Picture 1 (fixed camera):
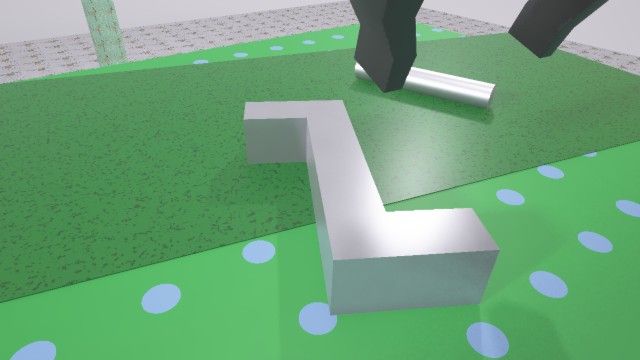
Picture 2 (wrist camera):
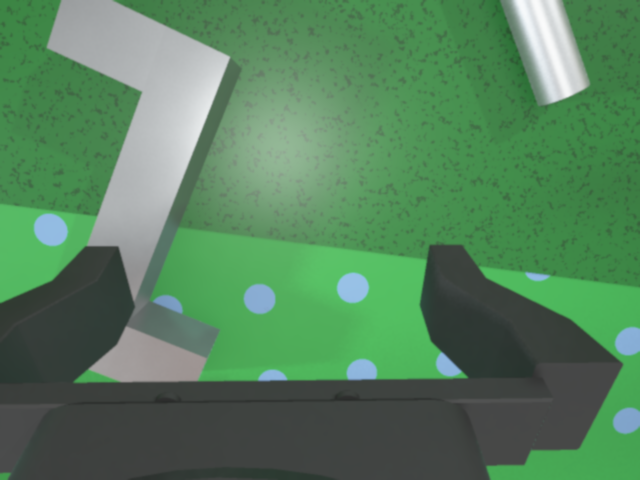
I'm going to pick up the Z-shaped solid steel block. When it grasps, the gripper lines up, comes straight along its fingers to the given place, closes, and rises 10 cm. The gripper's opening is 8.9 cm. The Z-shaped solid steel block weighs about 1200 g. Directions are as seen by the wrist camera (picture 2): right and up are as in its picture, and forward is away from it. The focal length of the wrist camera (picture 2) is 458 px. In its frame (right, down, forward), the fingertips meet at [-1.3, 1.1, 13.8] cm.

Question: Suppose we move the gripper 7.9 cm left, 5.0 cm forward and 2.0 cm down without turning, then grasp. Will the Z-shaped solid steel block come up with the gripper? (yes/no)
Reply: no

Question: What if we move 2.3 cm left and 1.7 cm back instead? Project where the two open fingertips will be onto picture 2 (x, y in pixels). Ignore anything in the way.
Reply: [12, 283] and [351, 281]

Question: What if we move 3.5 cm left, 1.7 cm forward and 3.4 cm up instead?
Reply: [45, 172] and [309, 172]
